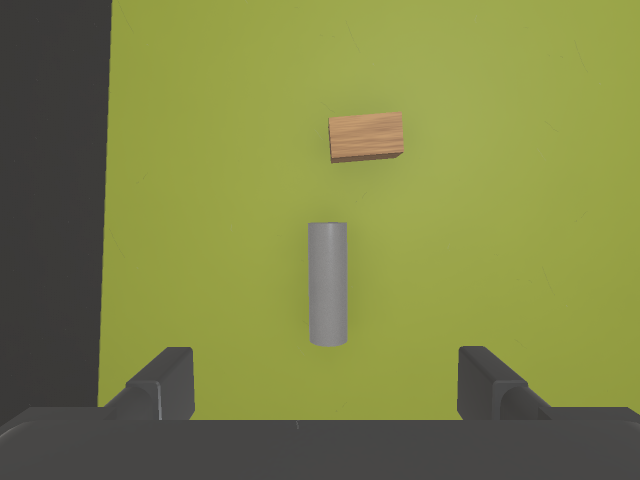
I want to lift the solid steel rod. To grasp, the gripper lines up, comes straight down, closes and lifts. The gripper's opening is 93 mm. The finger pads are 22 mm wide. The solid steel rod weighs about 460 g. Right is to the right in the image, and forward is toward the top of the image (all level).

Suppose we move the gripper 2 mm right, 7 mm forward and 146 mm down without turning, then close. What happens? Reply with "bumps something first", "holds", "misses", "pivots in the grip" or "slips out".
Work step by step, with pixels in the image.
Open fingertips: (266, 279) and (387, 279)
Their height above the table: 6 mm
Way in: clear.
The fingers overlap it by 23 mm from their tips.
Width at the pads: 28 mm
Once gripped, the pads press on it head-on.
Weight: about 460 g
Center of mass: (327, 281), 0 mm horizontally from the middle of where it's gripped
The pads can hold that.
Answer: holds

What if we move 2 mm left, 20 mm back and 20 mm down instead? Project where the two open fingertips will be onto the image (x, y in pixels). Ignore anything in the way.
(208, 402) and (432, 402)

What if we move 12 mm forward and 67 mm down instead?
(239, 299) and (410, 299)
